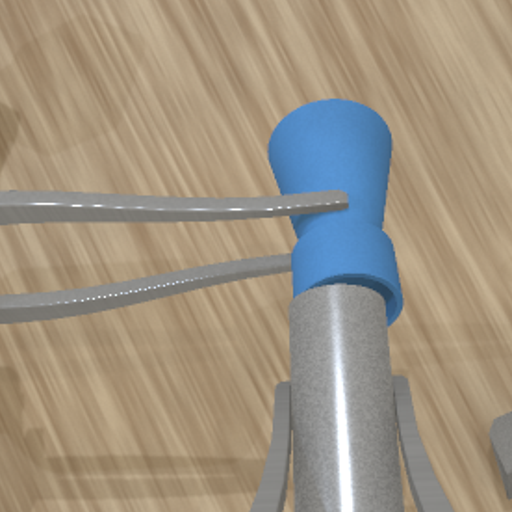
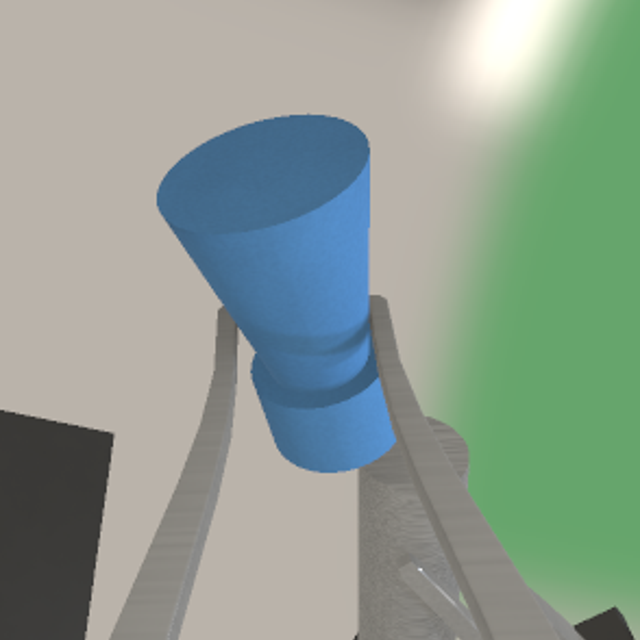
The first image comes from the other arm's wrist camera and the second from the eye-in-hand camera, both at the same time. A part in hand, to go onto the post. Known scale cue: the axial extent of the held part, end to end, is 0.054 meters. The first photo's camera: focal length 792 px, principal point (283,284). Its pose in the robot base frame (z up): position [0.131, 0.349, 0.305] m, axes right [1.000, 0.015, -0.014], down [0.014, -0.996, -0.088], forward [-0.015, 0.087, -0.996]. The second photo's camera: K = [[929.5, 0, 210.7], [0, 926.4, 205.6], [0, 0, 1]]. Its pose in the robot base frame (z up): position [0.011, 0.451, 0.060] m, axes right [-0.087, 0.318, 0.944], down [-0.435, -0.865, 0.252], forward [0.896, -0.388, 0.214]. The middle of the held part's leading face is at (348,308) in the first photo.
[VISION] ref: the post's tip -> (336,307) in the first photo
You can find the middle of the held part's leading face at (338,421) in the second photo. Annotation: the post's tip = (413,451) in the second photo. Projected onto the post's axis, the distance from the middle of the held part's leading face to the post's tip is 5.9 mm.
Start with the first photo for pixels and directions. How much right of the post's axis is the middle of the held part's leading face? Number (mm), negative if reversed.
2.6

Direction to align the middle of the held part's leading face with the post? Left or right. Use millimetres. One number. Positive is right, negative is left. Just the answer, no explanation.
-2.6

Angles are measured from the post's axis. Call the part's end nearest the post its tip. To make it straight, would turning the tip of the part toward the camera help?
No

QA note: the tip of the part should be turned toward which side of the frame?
Left

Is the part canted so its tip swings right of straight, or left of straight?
Right

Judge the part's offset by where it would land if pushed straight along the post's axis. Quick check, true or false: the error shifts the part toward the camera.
False

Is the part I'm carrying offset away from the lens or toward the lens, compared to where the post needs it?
It's offset away from the lens.
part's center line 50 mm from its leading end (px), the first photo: (331,161)
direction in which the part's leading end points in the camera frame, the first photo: [0.04, 0.76, -0.65]
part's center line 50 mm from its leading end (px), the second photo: (267,192)
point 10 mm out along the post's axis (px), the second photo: (414,408)
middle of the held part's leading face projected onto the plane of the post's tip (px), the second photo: (339,445)
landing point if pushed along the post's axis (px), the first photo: (350,333)

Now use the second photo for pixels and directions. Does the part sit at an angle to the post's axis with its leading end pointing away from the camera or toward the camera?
away

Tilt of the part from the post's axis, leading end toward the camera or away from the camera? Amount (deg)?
away, 4 degrees
